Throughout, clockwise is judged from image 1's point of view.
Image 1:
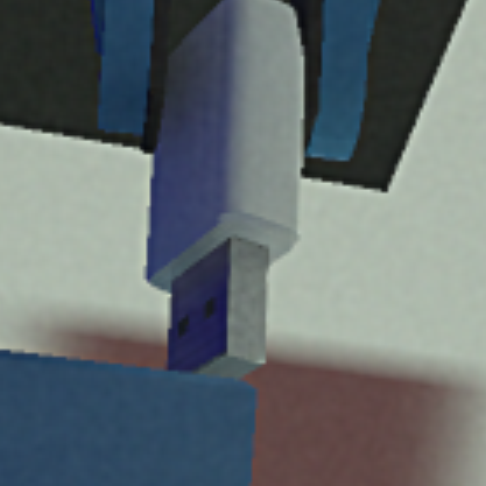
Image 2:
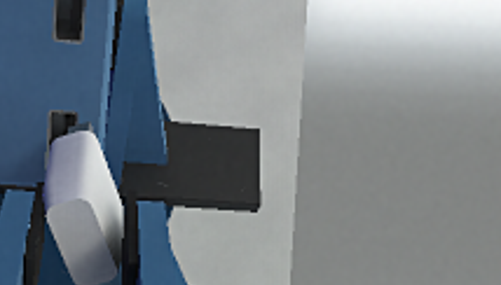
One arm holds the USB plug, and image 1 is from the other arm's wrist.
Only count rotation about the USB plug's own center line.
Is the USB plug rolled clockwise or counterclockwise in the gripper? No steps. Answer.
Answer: clockwise
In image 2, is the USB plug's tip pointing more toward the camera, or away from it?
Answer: away
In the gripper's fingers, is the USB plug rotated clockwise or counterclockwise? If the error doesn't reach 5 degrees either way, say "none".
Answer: clockwise
